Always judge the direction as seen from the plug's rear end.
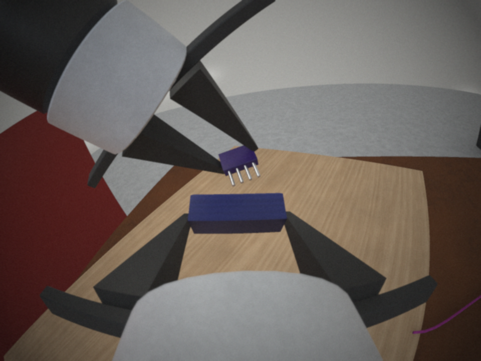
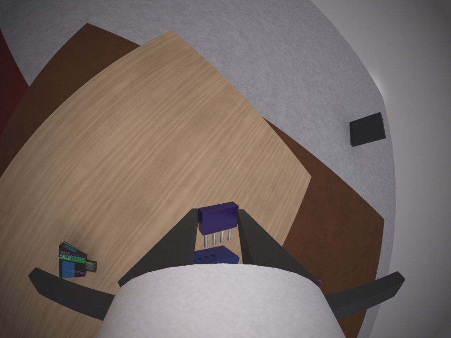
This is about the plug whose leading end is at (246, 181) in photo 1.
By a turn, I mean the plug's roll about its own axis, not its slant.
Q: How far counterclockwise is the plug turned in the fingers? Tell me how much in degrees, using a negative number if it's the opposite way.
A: 27

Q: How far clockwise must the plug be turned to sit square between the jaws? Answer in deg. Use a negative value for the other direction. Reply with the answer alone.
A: 27

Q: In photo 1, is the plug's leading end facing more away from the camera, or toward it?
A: Toward
